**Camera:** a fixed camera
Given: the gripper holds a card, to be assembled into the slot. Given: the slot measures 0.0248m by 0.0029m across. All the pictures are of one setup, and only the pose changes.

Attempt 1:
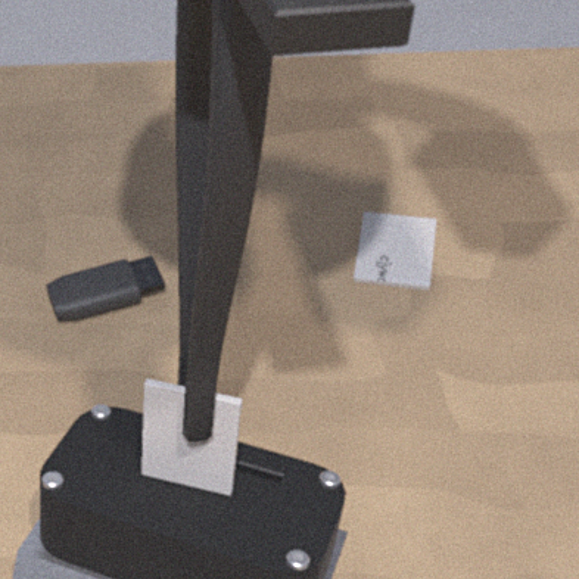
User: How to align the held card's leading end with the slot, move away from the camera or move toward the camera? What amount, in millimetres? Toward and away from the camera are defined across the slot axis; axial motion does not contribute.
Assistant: Away, 10.2 mm
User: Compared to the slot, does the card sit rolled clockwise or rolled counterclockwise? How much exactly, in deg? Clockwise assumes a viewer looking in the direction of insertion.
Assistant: Counterclockwise, 4°
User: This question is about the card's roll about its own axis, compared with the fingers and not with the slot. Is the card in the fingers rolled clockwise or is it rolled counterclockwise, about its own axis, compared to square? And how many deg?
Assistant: Clockwise, 26°
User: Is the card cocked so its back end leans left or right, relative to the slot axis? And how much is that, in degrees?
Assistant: Left, 2°
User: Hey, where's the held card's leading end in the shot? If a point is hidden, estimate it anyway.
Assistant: (186, 482)
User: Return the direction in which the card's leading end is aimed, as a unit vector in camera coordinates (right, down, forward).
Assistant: [0.03, 0.75, 0.66]

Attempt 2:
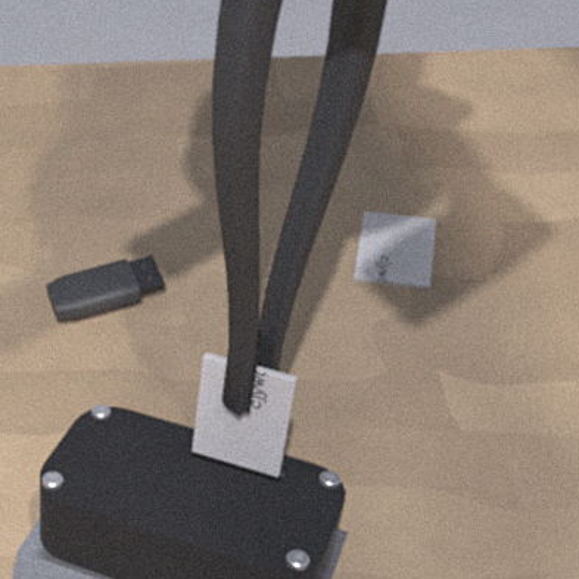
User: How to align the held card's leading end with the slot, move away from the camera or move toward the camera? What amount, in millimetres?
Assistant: Toward, 0.2 mm
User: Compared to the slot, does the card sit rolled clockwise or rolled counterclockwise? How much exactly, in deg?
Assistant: 0°
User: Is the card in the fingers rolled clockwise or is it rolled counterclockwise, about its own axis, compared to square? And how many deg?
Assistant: Counterclockwise, 27°
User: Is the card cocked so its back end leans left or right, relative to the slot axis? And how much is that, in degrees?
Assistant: 0°
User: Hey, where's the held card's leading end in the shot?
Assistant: (235, 462)
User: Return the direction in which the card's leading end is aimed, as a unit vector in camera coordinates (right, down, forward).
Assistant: [-0.01, 0.79, 0.61]

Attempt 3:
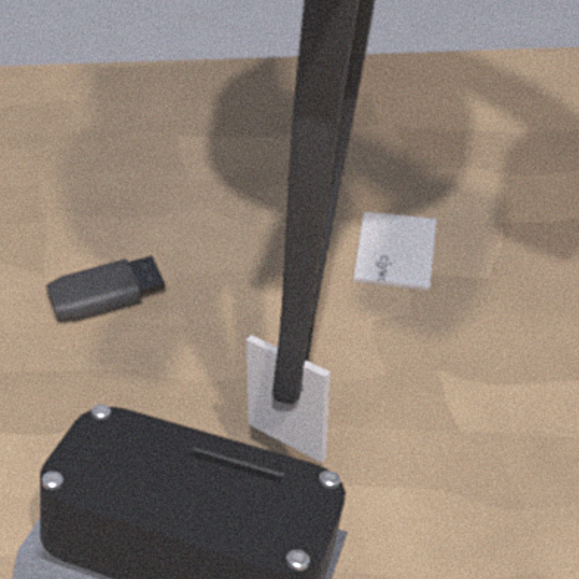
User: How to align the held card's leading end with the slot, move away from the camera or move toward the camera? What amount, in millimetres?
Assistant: Toward, 10.9 mm
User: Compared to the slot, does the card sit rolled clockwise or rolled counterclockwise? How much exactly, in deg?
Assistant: Clockwise, 19°
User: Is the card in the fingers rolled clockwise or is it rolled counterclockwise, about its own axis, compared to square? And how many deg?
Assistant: Clockwise, 24°
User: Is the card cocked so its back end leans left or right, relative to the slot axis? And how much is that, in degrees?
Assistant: Left, 7°
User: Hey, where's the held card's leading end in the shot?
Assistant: (286, 441)
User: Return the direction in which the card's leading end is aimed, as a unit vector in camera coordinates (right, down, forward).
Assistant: [0.14, 0.71, 0.69]
